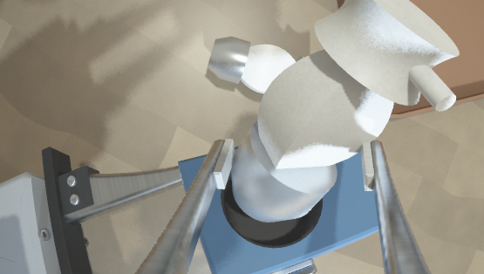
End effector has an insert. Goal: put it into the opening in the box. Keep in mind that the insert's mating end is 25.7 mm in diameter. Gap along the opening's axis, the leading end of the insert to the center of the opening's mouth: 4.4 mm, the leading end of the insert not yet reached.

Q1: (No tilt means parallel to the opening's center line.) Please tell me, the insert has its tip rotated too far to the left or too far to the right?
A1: Too far to the left.
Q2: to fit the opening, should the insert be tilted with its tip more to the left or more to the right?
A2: right
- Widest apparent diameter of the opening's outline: 98 px
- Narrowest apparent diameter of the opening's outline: 91 px
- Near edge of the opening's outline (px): [253, 240]
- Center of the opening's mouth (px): [272, 197]
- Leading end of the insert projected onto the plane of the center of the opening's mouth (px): [258, 201]
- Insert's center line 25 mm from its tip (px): [305, 140]
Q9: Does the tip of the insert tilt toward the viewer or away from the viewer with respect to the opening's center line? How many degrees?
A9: 29° toward
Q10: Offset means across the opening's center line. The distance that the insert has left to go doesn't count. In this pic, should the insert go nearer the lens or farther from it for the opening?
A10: Farther
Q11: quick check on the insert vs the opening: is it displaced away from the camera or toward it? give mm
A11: toward the camera, 3.0 mm
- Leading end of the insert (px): [259, 197]
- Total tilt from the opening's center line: 31°
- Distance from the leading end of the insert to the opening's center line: 4.5 mm
